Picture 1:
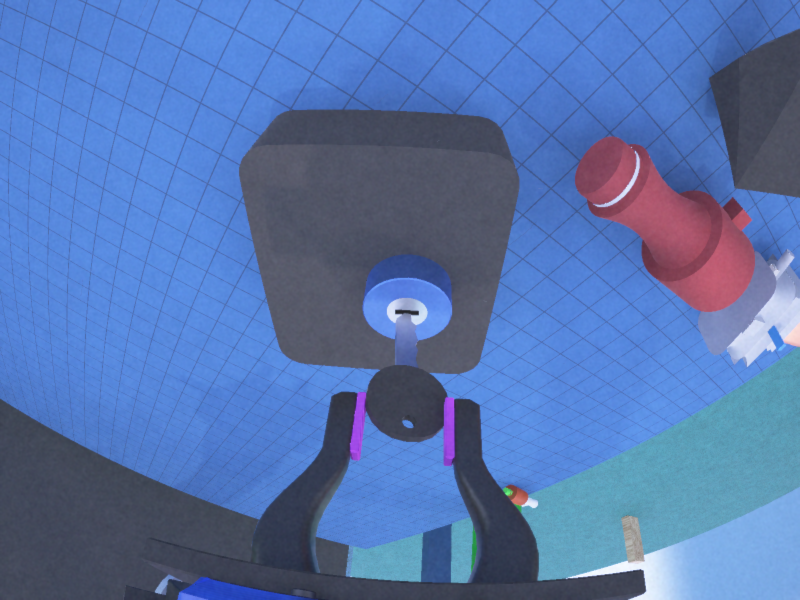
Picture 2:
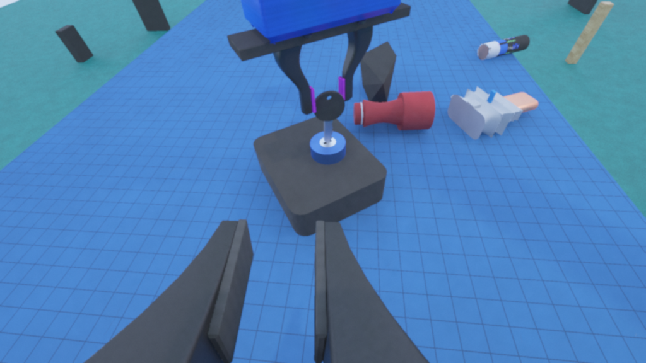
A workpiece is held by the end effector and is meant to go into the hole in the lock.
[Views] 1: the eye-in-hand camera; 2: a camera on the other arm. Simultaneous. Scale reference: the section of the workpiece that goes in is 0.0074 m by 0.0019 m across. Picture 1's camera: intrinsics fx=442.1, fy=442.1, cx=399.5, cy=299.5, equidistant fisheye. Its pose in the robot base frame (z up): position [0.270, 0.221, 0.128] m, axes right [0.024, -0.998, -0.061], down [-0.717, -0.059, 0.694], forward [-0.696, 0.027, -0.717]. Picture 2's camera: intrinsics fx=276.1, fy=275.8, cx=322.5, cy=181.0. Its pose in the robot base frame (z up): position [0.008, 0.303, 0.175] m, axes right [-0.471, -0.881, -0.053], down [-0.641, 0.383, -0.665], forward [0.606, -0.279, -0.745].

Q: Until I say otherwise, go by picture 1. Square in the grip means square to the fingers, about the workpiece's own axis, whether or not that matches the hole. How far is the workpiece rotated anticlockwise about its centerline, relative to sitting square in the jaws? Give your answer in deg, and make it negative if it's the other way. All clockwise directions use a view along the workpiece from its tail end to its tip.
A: -14

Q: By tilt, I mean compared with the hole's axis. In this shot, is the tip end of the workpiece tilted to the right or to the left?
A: It's tilted to the left.

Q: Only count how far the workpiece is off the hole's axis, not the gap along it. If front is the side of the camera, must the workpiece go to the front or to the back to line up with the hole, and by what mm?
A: To the front, 1.2 mm.

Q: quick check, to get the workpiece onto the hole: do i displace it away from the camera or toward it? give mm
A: toward the camera, 1.2 mm

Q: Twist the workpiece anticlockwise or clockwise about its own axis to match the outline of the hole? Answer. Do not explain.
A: anticlockwise

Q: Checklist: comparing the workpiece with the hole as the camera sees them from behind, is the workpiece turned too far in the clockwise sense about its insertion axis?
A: Yes
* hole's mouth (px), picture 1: (407, 312)
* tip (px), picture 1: (407, 315)
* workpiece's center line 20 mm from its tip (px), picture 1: (407, 363)
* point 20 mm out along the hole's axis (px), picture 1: (403, 360)
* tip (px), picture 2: (328, 142)
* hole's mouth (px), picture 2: (327, 141)
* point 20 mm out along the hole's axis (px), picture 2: (326, 122)
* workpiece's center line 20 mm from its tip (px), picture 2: (328, 122)
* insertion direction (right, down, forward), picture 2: [0.05, 0.67, 0.74]
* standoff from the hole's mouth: 0.2 mm
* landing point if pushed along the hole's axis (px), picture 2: (328, 142)
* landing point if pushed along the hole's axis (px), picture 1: (407, 315)
